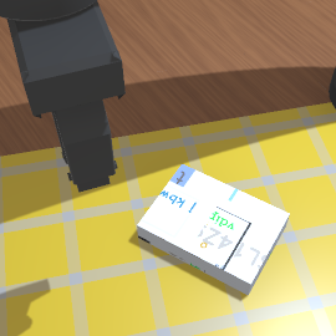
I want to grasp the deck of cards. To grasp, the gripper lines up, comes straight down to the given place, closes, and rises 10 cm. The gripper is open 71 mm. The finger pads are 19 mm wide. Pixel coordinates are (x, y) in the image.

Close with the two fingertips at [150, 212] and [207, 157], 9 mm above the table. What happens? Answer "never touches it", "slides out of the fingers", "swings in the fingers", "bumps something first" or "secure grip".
bumps something first
